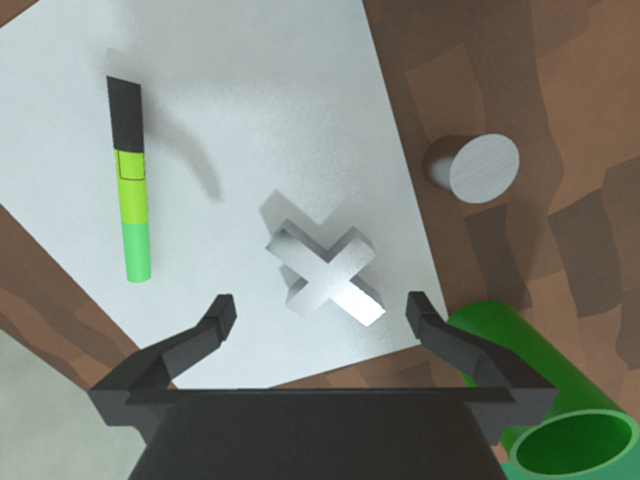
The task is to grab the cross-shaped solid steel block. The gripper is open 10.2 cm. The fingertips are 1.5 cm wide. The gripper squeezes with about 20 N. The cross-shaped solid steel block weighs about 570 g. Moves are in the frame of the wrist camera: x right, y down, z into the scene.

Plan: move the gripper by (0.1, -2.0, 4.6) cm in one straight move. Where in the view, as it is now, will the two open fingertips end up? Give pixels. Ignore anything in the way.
(256, 265) and (386, 262)

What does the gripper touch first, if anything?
Nothing
